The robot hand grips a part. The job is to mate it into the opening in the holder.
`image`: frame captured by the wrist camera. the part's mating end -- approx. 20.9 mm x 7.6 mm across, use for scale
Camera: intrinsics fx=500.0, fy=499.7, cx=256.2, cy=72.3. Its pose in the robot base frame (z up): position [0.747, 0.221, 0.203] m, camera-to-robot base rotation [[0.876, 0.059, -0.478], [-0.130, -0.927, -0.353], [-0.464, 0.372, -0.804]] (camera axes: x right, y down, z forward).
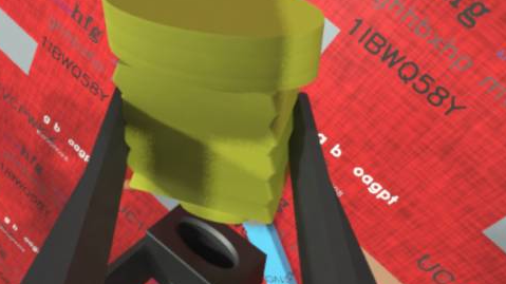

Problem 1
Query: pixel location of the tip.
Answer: (214, 210)
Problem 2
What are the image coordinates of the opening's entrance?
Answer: (205, 242)
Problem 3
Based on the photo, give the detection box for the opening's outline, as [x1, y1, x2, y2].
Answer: [177, 220, 235, 266]
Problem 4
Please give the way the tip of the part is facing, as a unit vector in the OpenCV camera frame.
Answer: [-0.03, 0.83, 0.56]
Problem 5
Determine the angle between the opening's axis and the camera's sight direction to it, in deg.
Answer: 35 deg
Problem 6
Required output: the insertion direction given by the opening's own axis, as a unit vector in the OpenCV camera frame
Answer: [-0.09, 0.80, 0.59]
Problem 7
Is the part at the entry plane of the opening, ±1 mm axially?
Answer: No
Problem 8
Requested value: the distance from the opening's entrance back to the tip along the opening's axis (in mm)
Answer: 11.6 mm
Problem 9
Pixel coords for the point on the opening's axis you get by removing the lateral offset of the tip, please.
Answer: (206, 216)
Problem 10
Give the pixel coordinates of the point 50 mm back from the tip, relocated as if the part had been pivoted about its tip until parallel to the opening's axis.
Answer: (222, 61)
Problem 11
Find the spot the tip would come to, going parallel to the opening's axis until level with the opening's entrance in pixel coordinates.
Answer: (212, 235)
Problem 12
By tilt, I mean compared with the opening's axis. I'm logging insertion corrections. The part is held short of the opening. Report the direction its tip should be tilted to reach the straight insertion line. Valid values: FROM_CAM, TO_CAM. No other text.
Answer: FROM_CAM
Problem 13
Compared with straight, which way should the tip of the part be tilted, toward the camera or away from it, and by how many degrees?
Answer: Away from the camera, 2°
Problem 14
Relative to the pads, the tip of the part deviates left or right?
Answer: Right
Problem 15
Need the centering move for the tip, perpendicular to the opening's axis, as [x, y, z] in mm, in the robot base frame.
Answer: [-0.7, -0.2, 2.8]
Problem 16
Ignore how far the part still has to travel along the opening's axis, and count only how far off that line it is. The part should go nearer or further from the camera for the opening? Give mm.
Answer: Nearer, 2.1 mm.
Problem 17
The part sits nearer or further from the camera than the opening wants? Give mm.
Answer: Further, 2.1 mm.
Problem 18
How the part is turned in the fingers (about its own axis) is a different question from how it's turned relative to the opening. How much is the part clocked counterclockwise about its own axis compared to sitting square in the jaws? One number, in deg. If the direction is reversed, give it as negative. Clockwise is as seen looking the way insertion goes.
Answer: -20
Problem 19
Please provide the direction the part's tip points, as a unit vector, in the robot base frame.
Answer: [-0.25, -0.96, -0.13]
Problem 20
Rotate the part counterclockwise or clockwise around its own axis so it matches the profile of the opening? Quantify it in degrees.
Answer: Clockwise, 21 deg
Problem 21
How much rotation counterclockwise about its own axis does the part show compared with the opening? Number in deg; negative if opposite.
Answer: 21
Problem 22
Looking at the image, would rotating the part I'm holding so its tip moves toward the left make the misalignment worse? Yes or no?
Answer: No
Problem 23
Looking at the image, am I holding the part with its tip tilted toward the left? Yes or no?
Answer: No
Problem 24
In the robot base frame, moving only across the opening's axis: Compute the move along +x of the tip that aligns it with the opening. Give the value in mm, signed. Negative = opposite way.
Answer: -0.7
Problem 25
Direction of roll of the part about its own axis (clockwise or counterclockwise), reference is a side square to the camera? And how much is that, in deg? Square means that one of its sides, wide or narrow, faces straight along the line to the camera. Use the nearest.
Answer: Clockwise, 22 deg
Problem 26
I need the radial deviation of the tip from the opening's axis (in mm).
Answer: 2.9 mm
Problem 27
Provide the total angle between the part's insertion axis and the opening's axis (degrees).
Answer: 4 deg
